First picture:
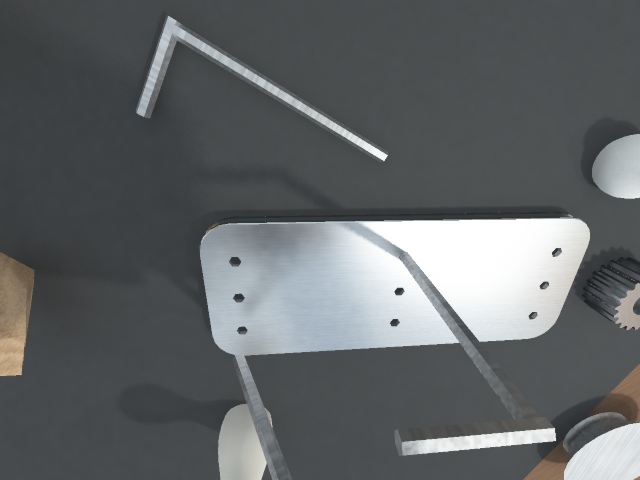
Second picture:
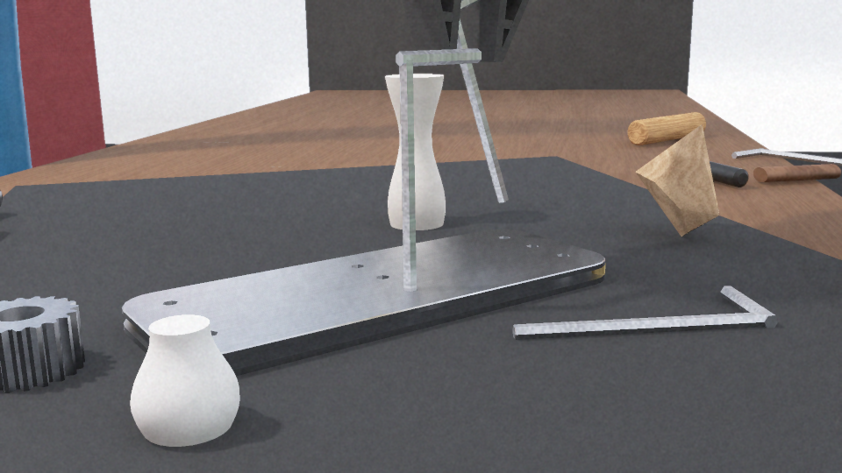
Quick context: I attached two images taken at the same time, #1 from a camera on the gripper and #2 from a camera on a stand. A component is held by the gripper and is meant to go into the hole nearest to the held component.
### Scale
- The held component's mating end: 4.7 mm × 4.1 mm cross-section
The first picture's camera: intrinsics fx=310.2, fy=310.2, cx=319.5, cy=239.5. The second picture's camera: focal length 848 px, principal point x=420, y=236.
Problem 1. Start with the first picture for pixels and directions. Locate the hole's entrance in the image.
x=242, y=330

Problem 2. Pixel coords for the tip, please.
x=238, y=357

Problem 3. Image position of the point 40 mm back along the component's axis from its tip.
x=270, y=446

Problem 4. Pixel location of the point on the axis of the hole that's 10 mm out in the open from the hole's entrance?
x=239, y=346

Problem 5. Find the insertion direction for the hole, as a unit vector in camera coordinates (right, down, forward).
[-0.10, -0.41, 0.91]

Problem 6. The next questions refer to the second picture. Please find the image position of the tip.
x=503, y=200

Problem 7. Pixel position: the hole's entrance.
x=504, y=237

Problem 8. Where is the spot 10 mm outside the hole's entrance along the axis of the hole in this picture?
x=504, y=213

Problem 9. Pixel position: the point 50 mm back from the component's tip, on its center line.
x=472, y=86

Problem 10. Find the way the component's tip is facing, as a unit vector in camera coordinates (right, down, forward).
[0.28, 0.84, 0.46]

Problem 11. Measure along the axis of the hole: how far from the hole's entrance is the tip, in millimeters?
15.5 mm

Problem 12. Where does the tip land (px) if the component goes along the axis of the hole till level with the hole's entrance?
x=502, y=237

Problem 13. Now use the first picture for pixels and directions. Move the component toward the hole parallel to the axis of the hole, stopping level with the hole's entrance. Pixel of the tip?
x=243, y=331

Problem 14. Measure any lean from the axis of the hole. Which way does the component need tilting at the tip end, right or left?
Right

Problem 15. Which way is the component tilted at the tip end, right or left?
Left

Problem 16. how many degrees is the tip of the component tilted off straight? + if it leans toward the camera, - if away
-8°

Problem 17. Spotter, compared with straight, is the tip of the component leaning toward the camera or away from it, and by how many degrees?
Away from the camera, 8°

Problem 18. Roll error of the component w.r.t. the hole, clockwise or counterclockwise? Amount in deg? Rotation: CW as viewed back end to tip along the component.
Unclear from this view: somewhere between 15 degrees clockwise and 13 degrees counterclockwise. A closer look or another angle would help.

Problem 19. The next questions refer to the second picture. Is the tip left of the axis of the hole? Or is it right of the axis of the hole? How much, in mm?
Left, 0.6 mm
